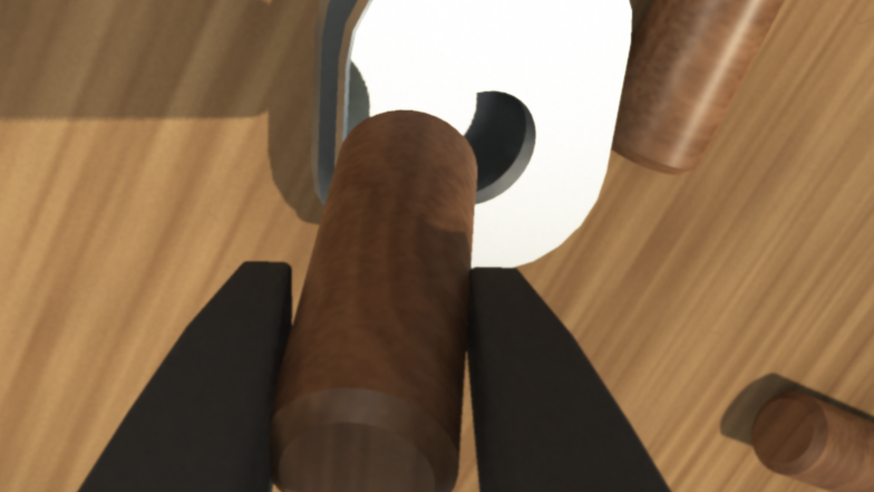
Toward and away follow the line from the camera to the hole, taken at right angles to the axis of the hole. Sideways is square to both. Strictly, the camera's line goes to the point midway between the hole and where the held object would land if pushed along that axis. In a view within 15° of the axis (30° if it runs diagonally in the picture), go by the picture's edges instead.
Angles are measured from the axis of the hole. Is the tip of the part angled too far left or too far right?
Too far right
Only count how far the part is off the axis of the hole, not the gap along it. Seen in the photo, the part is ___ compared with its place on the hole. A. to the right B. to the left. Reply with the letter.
B
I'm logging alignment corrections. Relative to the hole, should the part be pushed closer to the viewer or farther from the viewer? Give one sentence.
It should be pushed farther from the viewer.
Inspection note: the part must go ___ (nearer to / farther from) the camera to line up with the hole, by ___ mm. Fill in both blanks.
Farther from, 14.9 mm
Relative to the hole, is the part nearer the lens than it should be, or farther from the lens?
Nearer
